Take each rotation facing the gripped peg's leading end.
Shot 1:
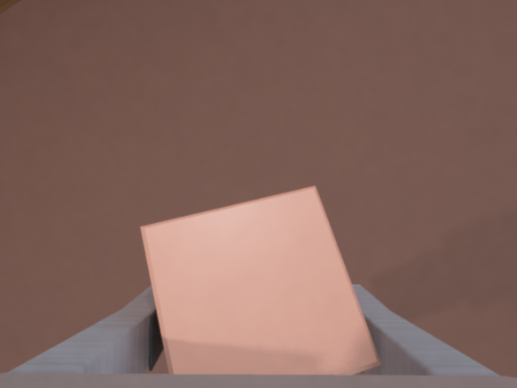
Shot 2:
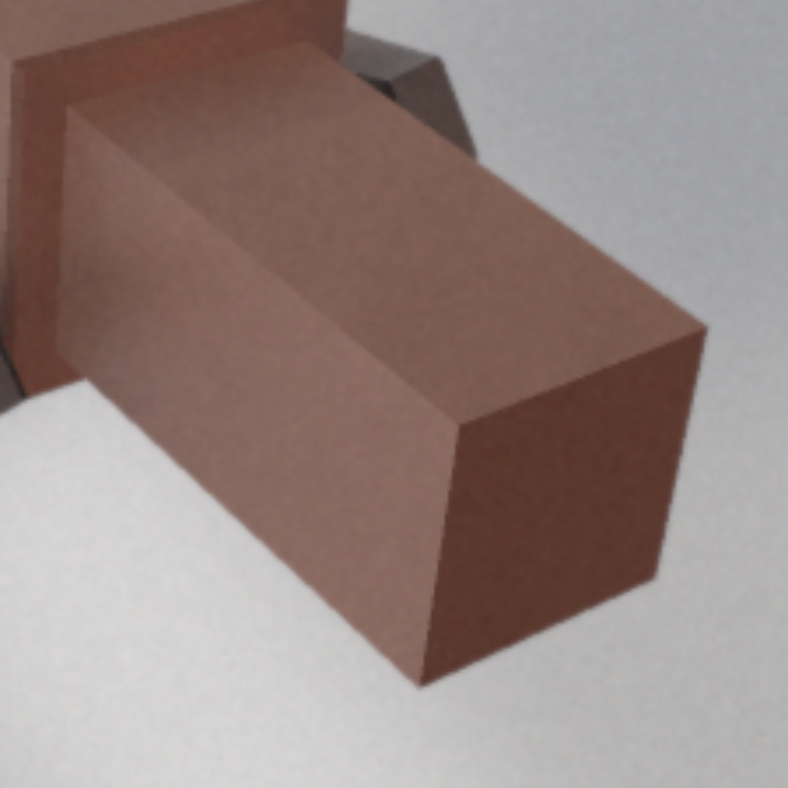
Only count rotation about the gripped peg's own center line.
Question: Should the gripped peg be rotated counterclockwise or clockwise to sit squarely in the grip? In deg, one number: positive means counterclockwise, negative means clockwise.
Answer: 17
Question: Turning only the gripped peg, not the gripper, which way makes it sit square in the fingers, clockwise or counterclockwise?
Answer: counterclockwise
